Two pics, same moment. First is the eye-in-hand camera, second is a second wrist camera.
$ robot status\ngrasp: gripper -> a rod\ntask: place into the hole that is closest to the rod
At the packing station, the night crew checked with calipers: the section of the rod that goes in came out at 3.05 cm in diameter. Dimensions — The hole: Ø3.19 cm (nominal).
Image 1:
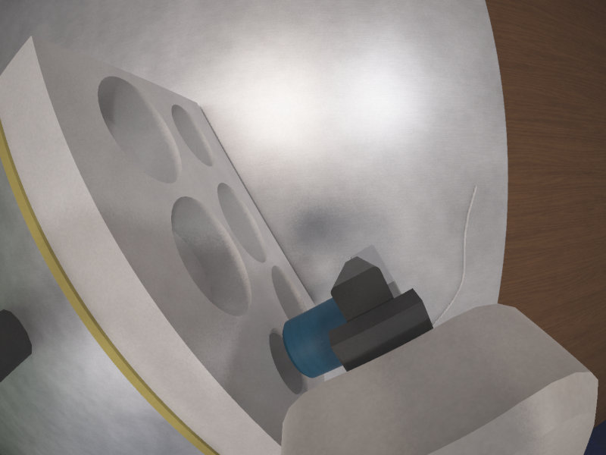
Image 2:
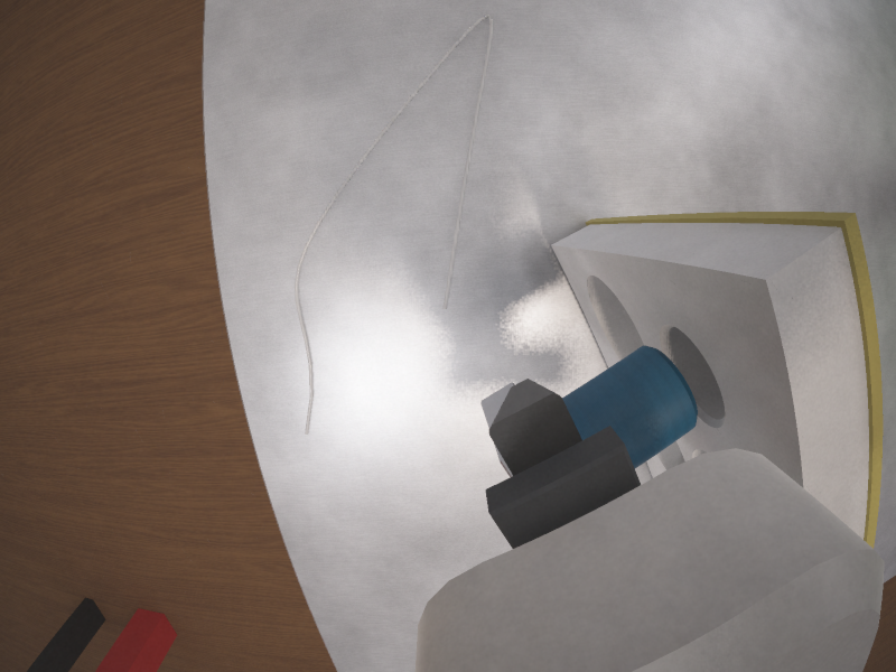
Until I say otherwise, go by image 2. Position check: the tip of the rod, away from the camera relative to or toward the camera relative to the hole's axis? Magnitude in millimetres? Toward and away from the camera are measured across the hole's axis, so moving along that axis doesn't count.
4.3 mm away
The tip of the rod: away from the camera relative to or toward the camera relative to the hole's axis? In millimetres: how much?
4.3 mm away
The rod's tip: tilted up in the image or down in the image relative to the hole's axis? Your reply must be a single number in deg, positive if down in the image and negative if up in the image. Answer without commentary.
-4
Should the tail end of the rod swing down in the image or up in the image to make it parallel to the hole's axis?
Up
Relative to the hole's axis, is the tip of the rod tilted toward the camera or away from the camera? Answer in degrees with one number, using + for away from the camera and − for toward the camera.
0
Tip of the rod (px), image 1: (297, 350)
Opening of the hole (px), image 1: (289, 361)
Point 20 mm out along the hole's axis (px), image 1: (327, 345)
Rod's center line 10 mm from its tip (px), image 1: (316, 342)
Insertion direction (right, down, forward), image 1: [-0.88, 0.47, 0.11]
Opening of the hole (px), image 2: (690, 377)
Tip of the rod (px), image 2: (672, 384)
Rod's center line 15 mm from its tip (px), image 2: (633, 410)
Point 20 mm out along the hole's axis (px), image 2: (636, 409)
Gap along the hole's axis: 5.1 mm
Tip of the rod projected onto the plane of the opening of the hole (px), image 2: (685, 375)
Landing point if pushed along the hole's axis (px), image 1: (288, 354)
